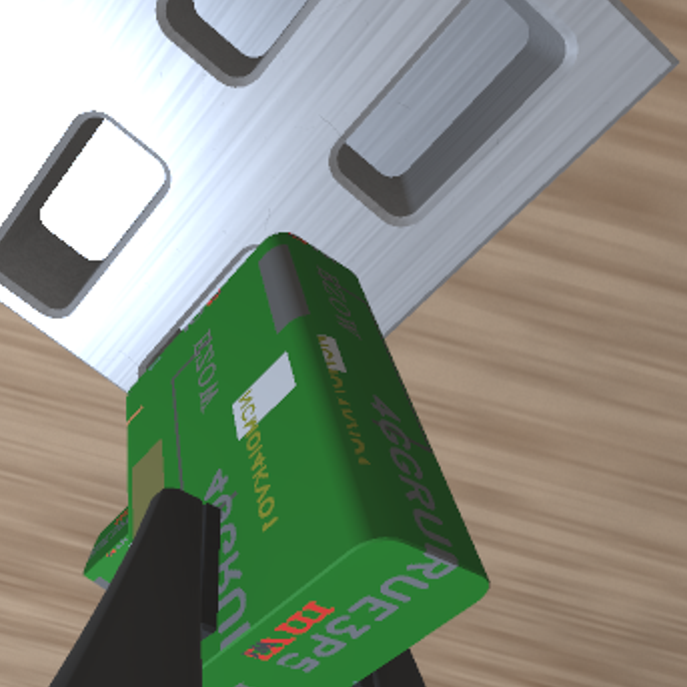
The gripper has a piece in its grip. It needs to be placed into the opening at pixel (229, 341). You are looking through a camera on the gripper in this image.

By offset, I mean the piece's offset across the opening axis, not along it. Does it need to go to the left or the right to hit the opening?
left

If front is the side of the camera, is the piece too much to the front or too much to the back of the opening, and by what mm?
Too much to the front, 23.4 mm.

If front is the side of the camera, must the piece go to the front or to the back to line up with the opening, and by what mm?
To the back, 23.4 mm.

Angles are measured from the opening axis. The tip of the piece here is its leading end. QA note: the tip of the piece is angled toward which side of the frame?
Left

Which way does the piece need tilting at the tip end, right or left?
Right

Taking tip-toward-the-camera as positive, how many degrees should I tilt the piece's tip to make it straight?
-9 degrees

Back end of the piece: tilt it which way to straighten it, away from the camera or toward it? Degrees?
Toward the camera, 9°
